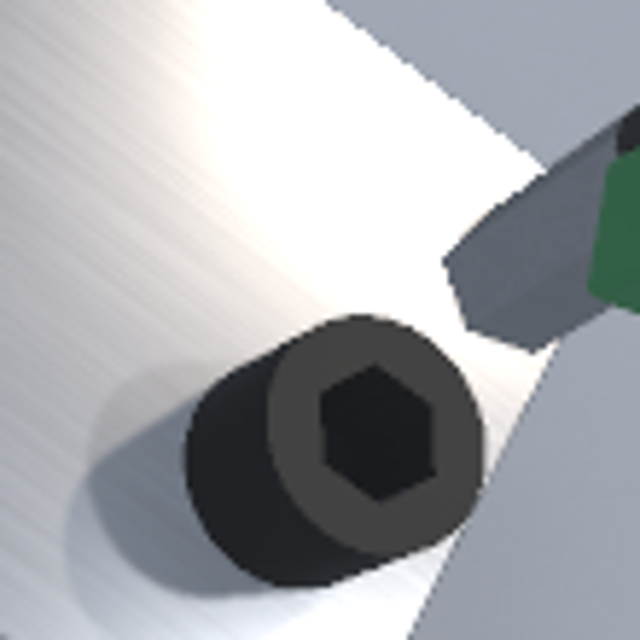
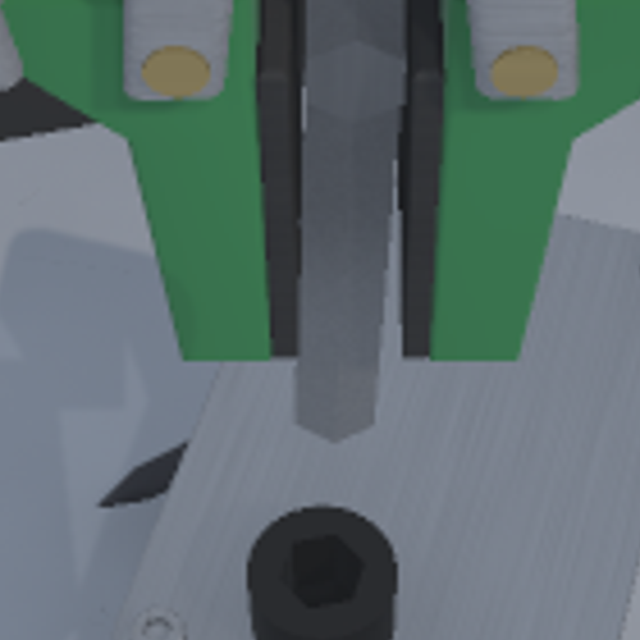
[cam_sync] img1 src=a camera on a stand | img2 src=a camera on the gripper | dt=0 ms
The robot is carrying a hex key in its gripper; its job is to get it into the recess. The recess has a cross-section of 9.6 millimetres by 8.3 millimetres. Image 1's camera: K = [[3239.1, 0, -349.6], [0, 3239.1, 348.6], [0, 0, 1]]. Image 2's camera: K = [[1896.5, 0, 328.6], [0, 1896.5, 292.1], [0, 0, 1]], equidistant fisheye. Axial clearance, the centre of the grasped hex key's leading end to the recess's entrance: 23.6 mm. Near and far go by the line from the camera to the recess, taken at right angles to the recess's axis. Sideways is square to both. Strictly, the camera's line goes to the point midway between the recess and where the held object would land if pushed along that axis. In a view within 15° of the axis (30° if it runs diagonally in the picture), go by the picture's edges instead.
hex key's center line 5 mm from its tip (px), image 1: [548, 257]
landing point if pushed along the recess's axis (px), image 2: [335, 525]
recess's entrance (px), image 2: [321, 571]
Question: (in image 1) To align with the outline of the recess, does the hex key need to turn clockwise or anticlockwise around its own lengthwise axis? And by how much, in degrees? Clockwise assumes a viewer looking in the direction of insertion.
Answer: clockwise, 17°
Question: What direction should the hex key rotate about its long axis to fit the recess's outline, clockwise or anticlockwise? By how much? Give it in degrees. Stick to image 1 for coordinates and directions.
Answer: clockwise, 17°
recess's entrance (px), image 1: [377, 434]
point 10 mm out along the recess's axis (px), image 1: [459, 396]
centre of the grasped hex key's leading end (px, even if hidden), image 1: [504, 286]
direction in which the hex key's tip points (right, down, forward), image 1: [-0.26, 0.31, 0.91]
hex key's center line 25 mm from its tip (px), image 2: [343, 244]
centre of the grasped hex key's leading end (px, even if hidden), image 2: [334, 409]
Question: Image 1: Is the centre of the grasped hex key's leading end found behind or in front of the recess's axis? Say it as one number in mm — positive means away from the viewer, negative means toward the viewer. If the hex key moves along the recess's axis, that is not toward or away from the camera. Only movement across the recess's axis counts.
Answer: -3.2
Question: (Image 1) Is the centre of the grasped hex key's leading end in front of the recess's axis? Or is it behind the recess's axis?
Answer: in front
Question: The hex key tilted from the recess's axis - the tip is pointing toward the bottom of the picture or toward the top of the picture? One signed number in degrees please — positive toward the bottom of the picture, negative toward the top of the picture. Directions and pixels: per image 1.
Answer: 4
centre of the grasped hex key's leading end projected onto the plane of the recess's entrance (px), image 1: [307, 385]
